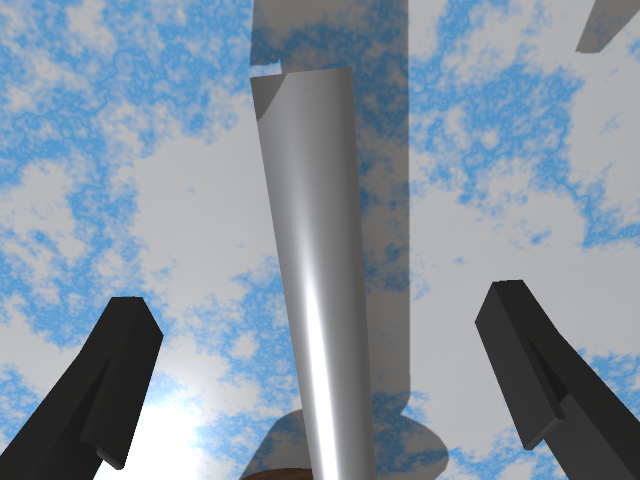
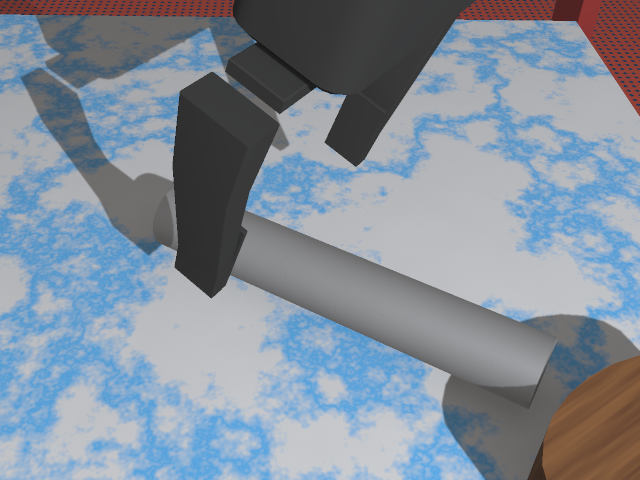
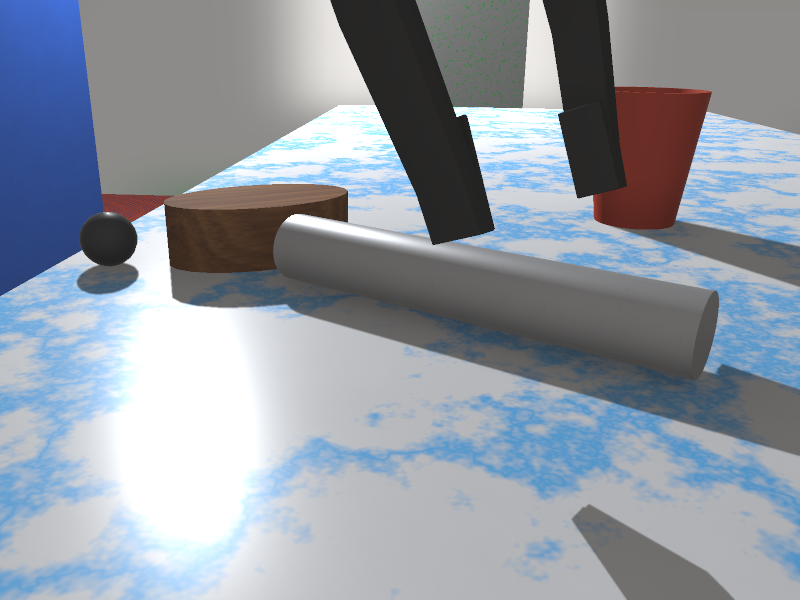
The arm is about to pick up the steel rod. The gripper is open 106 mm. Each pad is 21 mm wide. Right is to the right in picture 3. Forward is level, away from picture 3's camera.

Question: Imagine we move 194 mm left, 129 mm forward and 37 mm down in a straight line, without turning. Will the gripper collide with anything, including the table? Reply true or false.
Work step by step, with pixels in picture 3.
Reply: Path of the gripper's tip: (542, 211) to (171, 222)
Height above the table: 54 mm to 17 mm
After 143 mm, a finger hits the oval block at (340, 195).
Answer: true
